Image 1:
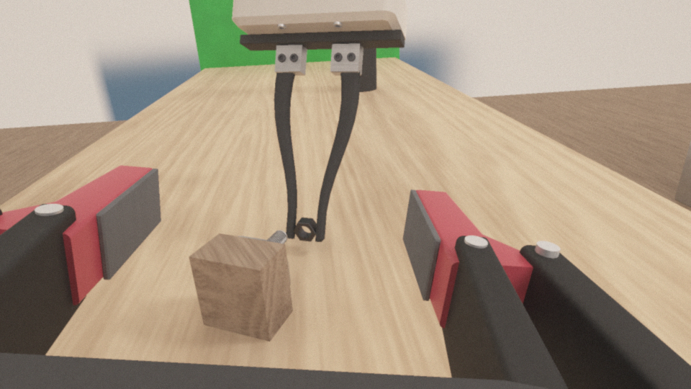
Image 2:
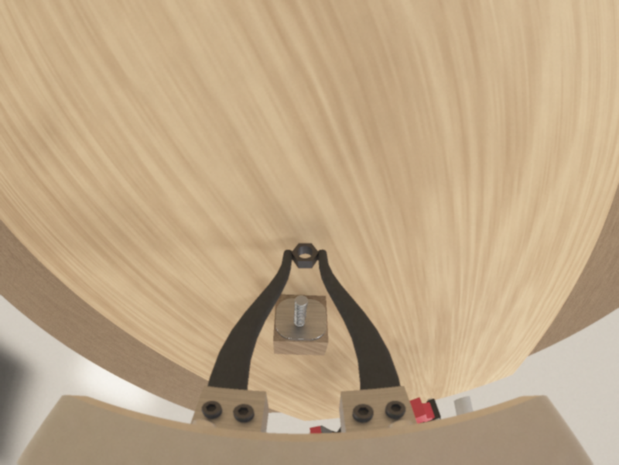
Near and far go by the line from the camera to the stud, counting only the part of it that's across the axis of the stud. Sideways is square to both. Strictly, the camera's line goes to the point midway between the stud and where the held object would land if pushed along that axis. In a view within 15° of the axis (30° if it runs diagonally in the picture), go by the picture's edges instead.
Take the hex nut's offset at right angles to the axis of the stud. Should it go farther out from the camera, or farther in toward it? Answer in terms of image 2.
Farther in toward the camera, 10.7 mm.
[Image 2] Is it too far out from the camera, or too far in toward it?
Too far out from the camera, 10.7 mm.
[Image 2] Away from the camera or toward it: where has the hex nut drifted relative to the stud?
Away from it
